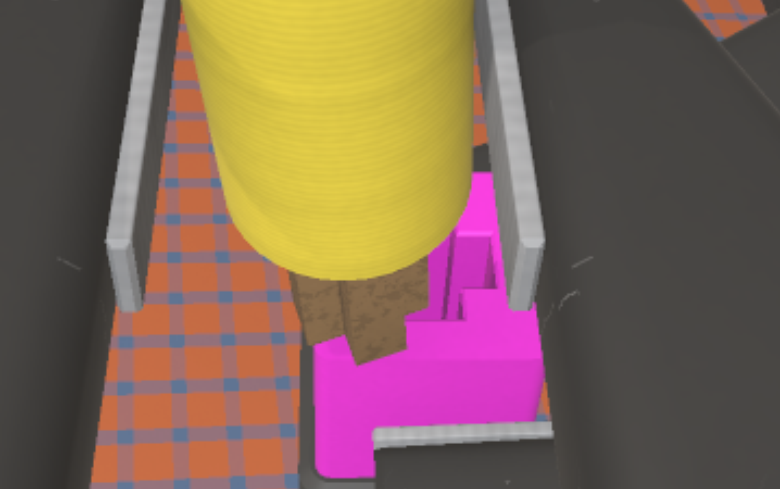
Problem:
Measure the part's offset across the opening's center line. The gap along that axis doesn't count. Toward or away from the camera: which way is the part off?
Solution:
Toward the camera

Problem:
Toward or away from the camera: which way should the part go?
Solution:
Away from the camera

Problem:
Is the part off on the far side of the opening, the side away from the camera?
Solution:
No

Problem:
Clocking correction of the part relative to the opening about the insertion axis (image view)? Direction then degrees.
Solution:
CW 17 deg

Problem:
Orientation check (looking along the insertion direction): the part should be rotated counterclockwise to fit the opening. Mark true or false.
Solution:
False

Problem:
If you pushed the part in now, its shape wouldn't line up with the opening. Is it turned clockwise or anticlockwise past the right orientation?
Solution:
It's turned anticlockwise past it.

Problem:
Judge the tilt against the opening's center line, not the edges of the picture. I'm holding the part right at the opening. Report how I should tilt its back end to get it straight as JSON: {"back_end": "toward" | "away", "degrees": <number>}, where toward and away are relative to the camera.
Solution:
{"back_end": "away", "degrees": 4}

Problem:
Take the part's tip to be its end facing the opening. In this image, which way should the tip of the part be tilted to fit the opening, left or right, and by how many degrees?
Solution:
Left, 4 degrees

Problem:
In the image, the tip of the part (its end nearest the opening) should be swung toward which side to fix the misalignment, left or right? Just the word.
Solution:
left

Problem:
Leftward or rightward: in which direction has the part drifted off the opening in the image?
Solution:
Leftward

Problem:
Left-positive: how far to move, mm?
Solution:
-5 mm

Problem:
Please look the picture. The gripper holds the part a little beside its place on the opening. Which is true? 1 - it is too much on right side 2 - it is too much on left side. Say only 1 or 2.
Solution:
2
